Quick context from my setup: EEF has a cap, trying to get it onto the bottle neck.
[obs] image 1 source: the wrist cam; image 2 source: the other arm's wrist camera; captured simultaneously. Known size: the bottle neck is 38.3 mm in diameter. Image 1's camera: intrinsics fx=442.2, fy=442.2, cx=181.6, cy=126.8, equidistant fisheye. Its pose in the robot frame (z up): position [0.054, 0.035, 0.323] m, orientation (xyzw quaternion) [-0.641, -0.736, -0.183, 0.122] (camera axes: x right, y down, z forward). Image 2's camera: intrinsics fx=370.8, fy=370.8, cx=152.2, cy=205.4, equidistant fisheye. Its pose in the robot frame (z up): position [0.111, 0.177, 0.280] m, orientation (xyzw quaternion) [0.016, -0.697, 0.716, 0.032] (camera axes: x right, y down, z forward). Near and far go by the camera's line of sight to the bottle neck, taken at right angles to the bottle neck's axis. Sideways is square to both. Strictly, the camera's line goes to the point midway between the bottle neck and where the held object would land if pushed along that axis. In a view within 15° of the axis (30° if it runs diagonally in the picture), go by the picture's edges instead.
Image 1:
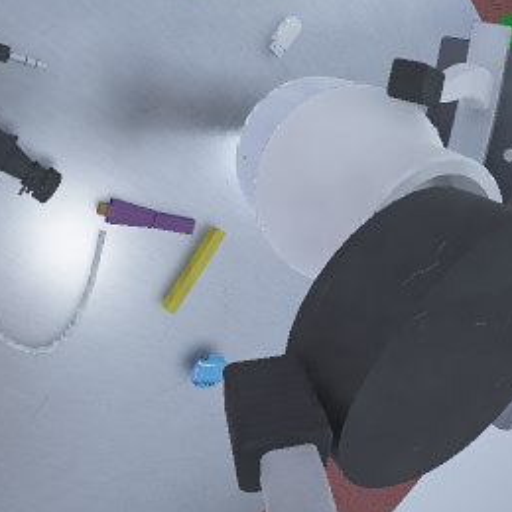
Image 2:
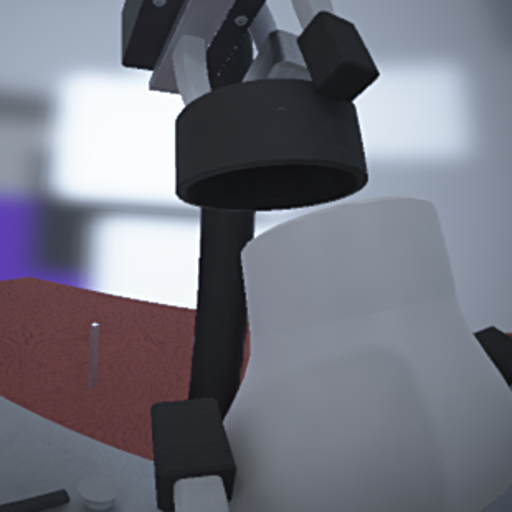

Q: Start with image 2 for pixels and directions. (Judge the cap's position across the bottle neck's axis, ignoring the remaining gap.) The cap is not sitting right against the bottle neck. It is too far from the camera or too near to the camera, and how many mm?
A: Too far from the camera, by 9.7 mm.

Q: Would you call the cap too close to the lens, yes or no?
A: No

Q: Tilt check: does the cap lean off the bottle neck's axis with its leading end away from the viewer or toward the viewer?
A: away

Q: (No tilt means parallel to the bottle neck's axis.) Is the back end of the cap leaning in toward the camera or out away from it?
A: toward

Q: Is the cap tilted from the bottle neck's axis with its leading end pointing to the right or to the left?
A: left

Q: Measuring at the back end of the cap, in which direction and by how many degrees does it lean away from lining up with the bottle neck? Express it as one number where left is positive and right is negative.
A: -8°

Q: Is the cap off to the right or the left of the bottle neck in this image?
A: The left

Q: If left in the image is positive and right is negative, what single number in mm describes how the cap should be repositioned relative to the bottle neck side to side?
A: -11.9 mm

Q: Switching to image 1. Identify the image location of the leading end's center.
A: (406, 318)

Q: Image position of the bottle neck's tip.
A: (436, 249)

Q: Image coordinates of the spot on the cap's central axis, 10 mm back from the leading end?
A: (446, 349)

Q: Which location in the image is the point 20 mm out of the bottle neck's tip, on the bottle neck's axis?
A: (496, 298)

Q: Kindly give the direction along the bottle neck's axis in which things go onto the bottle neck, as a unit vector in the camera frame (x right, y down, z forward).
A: [-0.05, -0.18, 0.98]

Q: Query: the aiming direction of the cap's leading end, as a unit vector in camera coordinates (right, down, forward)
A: [-0.23, -0.15, 0.96]

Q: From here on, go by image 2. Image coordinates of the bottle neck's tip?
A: (339, 235)

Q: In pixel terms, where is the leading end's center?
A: (272, 192)

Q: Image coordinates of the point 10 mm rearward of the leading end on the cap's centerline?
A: (268, 151)

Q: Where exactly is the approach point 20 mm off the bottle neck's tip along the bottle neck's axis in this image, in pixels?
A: (315, 142)

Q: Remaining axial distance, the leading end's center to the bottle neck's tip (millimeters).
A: 15.4 mm

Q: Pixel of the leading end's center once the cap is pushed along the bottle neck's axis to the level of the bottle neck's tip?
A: (284, 258)

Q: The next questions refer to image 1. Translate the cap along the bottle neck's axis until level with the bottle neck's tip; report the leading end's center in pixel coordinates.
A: (368, 275)

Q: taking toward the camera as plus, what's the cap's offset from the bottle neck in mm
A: +9.1 mm

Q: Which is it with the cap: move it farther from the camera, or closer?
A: Move it farther from the camera, 9.1 mm.
